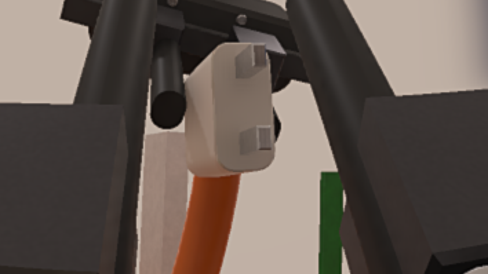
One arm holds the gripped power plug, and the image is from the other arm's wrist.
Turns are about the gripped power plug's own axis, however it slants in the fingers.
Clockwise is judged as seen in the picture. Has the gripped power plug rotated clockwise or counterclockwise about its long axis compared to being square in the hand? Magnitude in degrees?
counterclockwise, 14 deg
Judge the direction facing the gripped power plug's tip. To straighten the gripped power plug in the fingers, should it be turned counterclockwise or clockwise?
clockwise
